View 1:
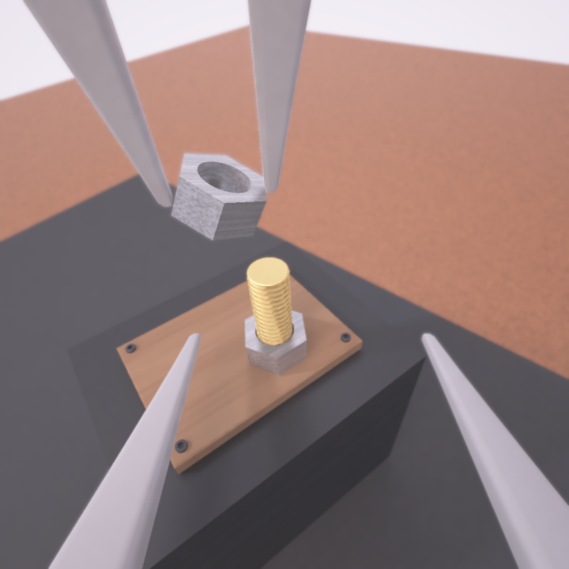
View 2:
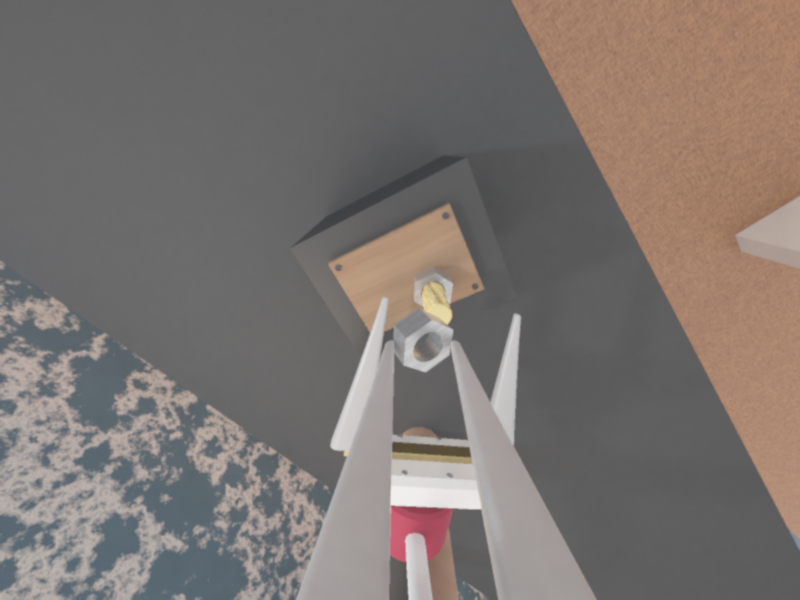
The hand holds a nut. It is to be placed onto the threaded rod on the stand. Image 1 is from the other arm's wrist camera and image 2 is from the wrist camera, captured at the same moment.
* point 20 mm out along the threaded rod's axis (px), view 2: x=443, y=334
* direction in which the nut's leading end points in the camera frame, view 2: [-0.41, -0.40, 0.82]
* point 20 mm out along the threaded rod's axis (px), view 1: x=262, y=226
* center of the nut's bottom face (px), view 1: x=214, y=213
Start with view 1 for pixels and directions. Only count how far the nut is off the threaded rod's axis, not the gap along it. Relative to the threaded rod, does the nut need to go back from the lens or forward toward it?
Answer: Forward toward the lens, 3.9 mm.
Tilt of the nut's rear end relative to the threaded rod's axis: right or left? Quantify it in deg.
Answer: right, 24°
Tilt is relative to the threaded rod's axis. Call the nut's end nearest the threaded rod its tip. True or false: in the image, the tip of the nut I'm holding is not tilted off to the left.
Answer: False
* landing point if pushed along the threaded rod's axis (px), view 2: x=413, y=311
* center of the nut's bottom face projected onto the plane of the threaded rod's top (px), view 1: x=226, y=270
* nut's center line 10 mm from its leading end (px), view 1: x=222, y=187
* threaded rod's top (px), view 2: x=438, y=316
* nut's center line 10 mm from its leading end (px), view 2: x=425, y=343
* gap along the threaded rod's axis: 25.0 mm
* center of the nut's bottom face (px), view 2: x=415, y=333
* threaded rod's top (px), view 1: x=267, y=270
